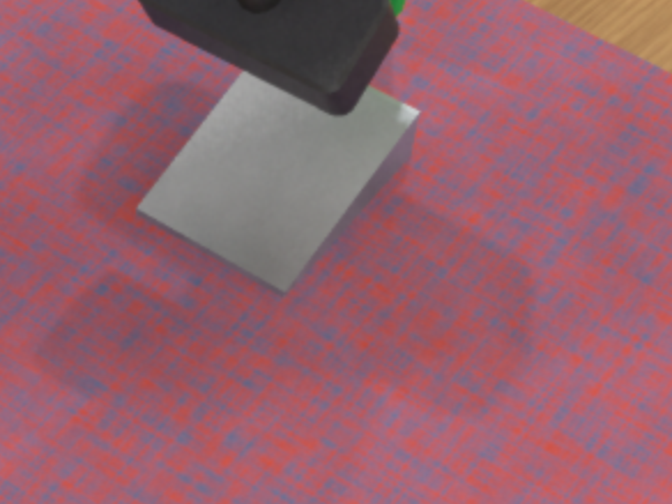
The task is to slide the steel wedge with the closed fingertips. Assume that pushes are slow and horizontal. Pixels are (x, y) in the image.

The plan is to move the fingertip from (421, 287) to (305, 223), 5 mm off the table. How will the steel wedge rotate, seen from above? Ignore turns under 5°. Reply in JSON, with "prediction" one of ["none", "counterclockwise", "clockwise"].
{"prediction": "clockwise"}
